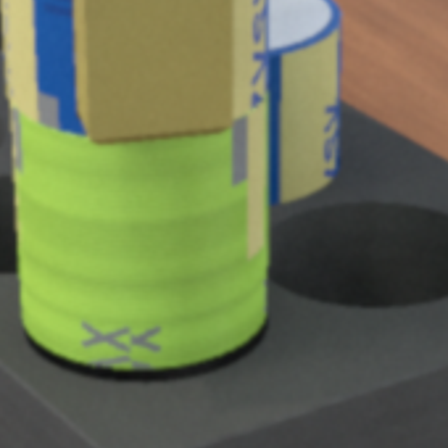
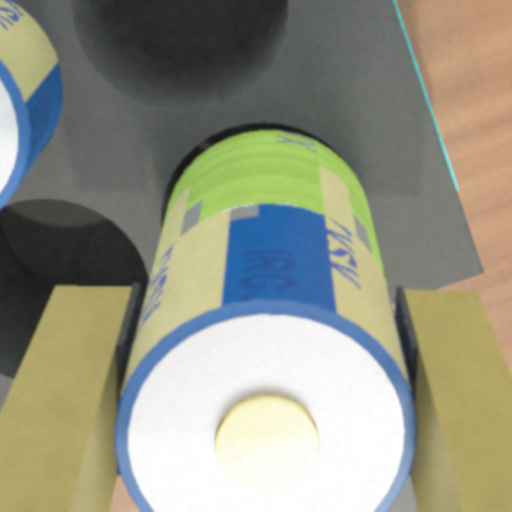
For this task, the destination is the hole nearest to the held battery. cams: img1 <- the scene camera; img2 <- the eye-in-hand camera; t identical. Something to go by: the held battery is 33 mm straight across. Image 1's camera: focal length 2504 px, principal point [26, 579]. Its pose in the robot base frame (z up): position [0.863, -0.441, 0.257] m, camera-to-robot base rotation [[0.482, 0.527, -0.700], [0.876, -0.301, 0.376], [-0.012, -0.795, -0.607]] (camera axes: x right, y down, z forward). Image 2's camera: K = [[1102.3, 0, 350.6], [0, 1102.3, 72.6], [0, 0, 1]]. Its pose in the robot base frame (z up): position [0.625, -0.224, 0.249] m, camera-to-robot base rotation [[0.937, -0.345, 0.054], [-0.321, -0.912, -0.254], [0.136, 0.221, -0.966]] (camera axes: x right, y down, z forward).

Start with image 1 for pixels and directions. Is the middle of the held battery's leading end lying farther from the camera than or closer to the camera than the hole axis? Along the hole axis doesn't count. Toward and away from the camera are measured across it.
closer
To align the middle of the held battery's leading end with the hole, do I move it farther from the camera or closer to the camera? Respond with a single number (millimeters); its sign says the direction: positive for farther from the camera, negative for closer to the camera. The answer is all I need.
1
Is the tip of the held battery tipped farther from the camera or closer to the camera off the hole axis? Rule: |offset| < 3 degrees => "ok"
ok
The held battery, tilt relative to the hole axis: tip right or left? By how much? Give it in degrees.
0 degrees
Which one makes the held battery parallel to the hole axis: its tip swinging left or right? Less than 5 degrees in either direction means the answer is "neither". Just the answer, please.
neither
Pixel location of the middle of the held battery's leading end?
[144, 311]
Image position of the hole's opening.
[145, 322]
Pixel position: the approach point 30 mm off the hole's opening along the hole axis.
[141, 116]
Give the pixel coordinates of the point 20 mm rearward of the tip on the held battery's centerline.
[141, 175]
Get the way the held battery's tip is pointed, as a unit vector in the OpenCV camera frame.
[0.05, 0.83, 0.56]
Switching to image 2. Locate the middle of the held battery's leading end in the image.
[268, 227]
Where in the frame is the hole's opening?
[263, 219]
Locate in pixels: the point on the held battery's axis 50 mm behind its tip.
[267, 387]
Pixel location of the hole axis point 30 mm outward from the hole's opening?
[261, 301]
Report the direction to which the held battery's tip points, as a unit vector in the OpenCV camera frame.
[-0.07, -0.25, 0.97]
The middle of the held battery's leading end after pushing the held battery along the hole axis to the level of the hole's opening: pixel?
[268, 221]
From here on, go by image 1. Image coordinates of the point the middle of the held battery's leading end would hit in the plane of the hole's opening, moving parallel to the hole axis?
[144, 325]
